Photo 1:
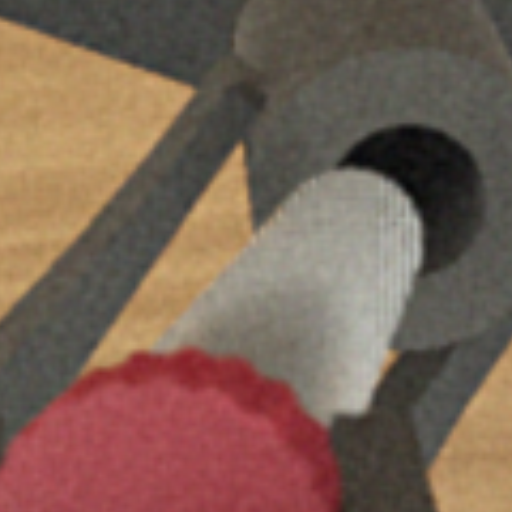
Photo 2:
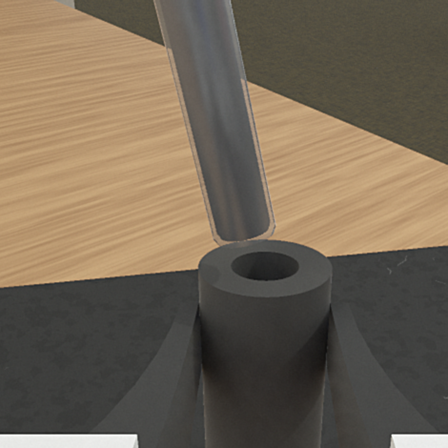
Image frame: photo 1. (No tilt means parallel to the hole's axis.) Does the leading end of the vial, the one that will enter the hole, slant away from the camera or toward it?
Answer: away

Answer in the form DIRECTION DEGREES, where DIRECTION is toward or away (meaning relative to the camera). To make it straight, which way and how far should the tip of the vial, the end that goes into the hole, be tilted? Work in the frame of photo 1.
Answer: toward 12

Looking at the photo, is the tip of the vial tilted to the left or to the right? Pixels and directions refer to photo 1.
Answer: To the right.

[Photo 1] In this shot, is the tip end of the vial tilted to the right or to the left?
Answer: It's tilted to the right.

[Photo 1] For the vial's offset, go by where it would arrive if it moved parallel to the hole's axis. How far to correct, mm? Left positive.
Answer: -4.8 mm

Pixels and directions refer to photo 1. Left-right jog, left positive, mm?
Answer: -4.8 mm
